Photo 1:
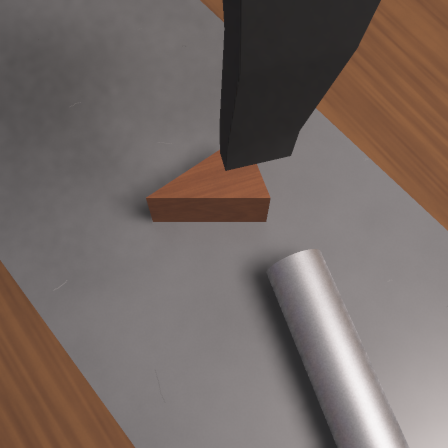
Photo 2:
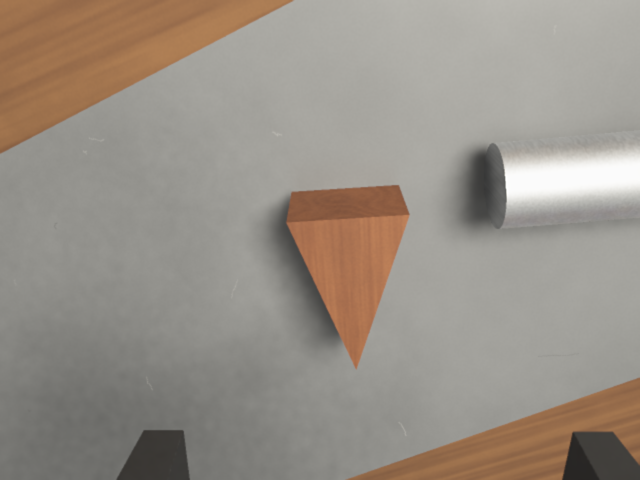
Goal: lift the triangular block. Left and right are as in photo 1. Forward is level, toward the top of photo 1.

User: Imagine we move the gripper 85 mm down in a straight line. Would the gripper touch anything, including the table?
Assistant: No
